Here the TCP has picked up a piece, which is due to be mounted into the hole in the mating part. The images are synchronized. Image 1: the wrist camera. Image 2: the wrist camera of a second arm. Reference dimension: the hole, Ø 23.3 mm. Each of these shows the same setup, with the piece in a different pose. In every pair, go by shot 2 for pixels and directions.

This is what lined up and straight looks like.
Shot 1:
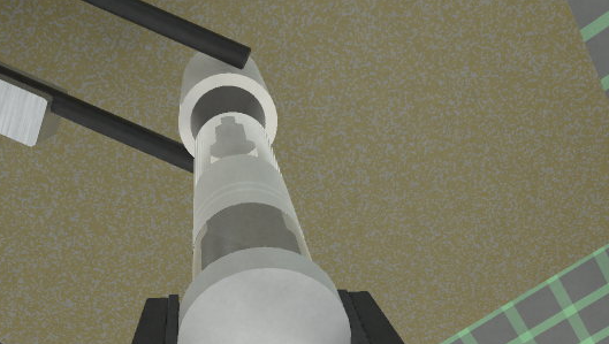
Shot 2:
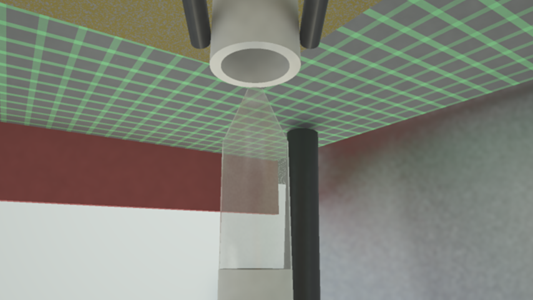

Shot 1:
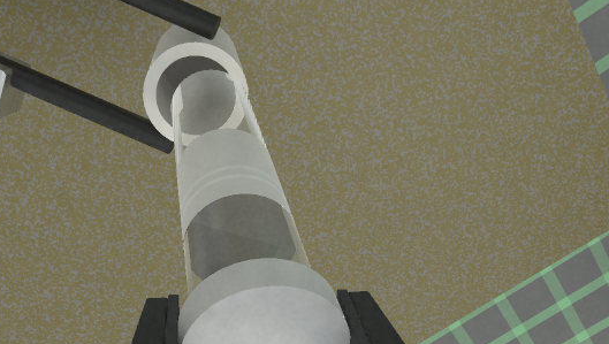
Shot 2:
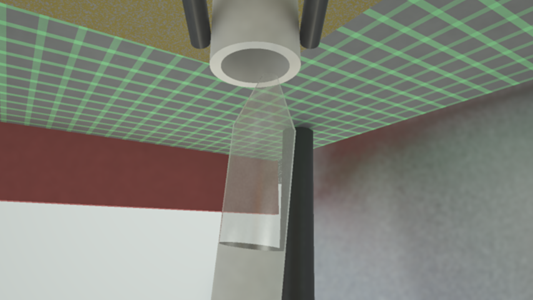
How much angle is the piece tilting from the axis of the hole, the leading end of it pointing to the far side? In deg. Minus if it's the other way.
-6

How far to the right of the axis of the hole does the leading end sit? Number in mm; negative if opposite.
4.9

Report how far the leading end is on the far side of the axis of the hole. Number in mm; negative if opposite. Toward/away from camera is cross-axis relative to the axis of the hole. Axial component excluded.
1.0

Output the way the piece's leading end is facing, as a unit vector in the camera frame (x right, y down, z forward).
[0.11, -0.97, 0.22]
